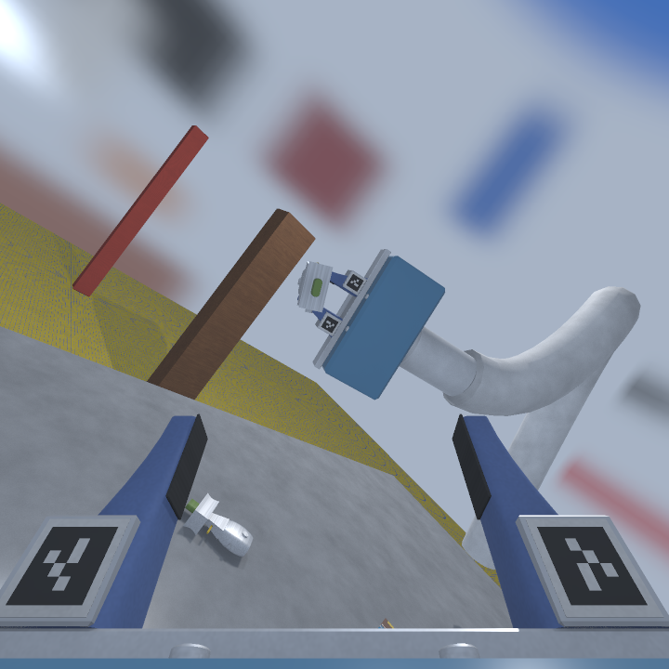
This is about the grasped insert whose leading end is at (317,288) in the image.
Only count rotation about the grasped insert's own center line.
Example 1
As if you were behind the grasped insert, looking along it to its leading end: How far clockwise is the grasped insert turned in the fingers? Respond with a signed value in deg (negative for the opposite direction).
+18

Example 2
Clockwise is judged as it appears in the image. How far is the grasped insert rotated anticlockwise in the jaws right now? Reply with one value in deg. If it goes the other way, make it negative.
+18

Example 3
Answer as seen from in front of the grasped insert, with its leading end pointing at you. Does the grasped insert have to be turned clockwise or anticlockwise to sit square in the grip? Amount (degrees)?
18 deg clockwise
